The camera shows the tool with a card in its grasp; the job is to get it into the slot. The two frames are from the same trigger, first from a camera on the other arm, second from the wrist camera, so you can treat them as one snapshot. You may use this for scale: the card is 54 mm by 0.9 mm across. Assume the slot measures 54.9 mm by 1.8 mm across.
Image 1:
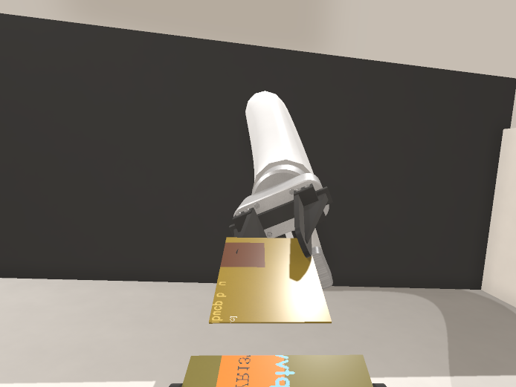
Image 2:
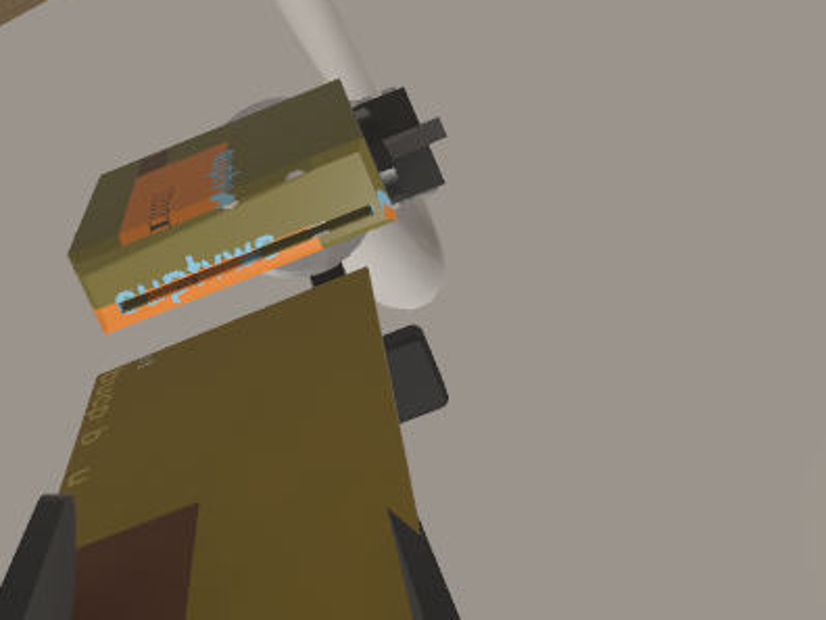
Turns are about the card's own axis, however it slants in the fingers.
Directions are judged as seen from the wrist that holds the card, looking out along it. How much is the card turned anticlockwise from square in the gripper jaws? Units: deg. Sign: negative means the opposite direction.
25
